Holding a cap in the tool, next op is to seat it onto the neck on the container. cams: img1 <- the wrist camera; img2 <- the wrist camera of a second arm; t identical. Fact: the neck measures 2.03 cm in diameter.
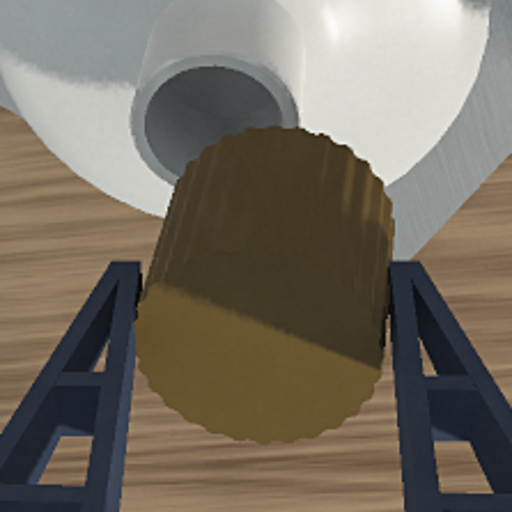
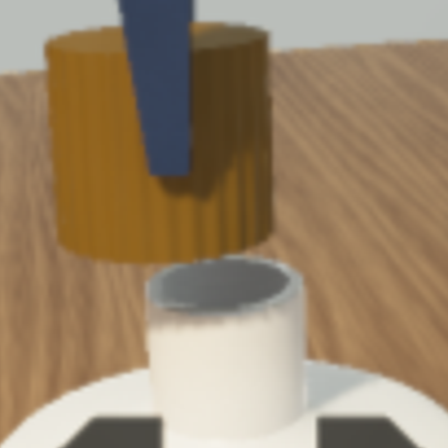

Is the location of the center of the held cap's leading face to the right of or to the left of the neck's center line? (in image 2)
Left
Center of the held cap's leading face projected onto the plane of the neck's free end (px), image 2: (170, 310)
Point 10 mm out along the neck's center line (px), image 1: (206, 174)
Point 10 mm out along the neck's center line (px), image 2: (220, 207)
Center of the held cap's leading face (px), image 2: (165, 232)
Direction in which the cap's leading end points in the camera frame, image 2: [0.05, 0.96, 0.29]
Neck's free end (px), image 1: (213, 128)
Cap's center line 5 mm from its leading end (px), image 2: (163, 191)
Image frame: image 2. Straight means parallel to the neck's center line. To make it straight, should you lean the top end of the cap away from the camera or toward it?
toward
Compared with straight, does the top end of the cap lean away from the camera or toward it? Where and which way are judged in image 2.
away
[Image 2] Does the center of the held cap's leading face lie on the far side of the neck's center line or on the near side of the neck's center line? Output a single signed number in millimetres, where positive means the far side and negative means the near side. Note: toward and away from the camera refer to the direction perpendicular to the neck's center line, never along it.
-8.2
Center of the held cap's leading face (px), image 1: (280, 222)
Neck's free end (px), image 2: (223, 282)
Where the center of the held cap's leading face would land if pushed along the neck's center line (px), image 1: (284, 175)
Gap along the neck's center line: 10.0 mm
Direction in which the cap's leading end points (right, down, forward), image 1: [0.21, -0.62, 0.76]
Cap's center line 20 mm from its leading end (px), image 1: (259, 330)
